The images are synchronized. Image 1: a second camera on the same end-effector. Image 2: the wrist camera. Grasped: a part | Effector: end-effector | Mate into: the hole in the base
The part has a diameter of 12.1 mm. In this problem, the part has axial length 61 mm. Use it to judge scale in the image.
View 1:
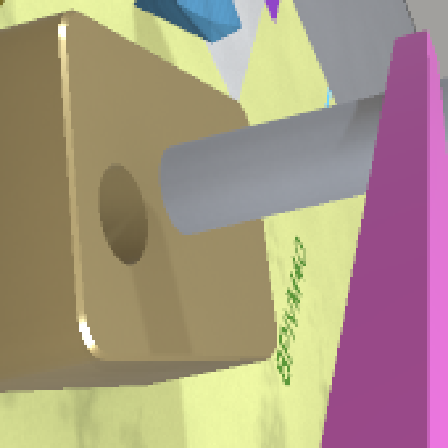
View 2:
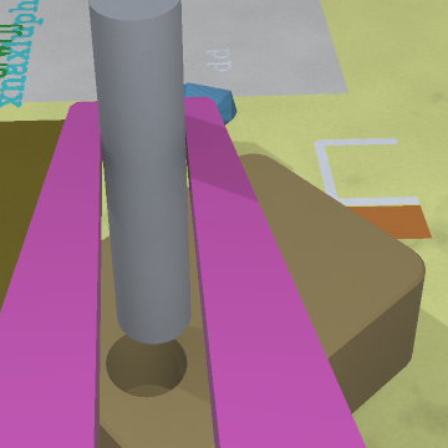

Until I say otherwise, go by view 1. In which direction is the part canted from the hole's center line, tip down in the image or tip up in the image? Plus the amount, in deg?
0 degrees
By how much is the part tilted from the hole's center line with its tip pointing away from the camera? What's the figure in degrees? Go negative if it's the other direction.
1
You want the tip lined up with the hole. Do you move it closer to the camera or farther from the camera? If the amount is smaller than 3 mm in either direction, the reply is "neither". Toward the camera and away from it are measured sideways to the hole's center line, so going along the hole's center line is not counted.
closer
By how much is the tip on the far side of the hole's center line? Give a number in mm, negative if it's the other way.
4
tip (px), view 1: (180, 189)
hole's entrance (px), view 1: (123, 213)
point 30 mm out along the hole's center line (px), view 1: (337, 162)
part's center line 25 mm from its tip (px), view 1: (354, 148)
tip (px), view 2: (153, 313)
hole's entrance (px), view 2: (146, 362)
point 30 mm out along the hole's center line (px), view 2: (139, 226)
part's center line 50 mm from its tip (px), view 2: (138, 64)
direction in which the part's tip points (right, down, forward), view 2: [0.07, 0.85, 0.53]
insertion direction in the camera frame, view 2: [0.05, 0.86, 0.51]
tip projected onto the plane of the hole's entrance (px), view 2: (155, 341)
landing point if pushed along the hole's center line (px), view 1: (136, 200)
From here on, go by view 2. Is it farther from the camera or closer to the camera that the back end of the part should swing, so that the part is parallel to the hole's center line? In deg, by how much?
farther, 1 degree
